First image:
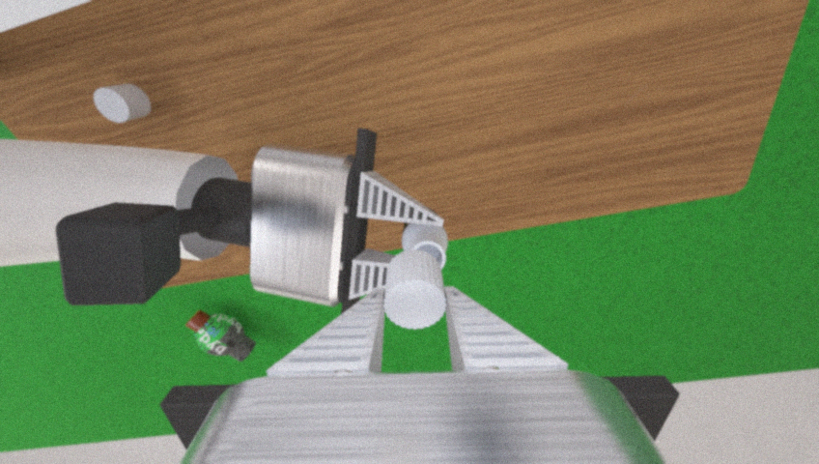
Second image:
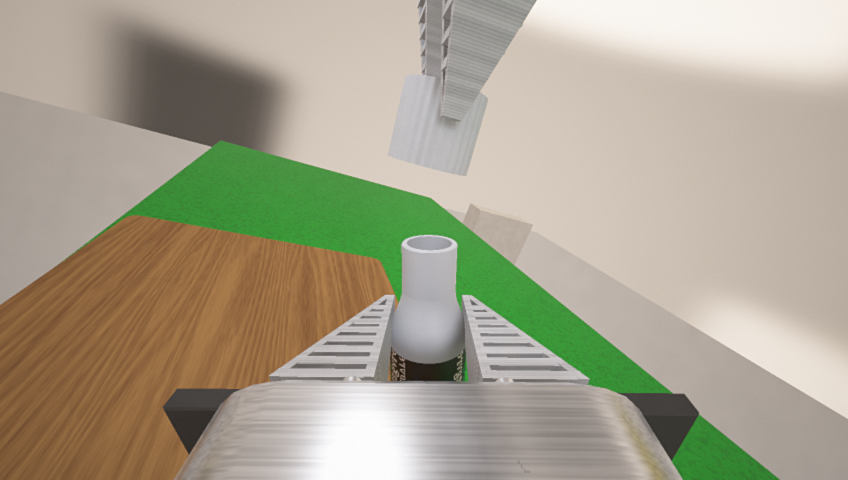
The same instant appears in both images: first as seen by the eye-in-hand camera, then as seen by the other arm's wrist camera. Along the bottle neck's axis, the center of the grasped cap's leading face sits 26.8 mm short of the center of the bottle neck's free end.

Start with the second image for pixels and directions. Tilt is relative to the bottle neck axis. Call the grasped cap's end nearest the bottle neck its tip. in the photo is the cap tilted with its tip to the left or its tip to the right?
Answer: left
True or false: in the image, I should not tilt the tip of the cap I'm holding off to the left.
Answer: True
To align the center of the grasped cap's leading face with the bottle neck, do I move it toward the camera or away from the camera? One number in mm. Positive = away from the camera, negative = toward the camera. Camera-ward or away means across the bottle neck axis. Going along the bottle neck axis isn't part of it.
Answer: +7.6
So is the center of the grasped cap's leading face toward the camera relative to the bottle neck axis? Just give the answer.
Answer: yes
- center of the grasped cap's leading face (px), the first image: (414, 272)
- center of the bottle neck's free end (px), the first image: (427, 258)
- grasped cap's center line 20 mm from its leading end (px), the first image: (414, 302)
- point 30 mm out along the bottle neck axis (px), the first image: (431, 279)
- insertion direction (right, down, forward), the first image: [0.00, -0.23, 0.97]
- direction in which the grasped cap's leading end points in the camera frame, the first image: [0.00, -0.46, 0.89]
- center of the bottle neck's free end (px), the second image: (429, 242)
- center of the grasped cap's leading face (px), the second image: (427, 165)
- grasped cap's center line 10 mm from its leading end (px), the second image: (435, 131)
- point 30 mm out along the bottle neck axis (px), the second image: (430, 153)
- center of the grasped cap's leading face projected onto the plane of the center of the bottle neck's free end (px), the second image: (426, 250)
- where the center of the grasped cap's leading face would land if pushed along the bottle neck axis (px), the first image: (413, 255)
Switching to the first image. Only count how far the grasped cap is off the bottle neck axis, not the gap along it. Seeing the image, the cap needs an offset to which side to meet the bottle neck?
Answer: The right
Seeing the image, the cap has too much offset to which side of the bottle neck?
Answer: The left
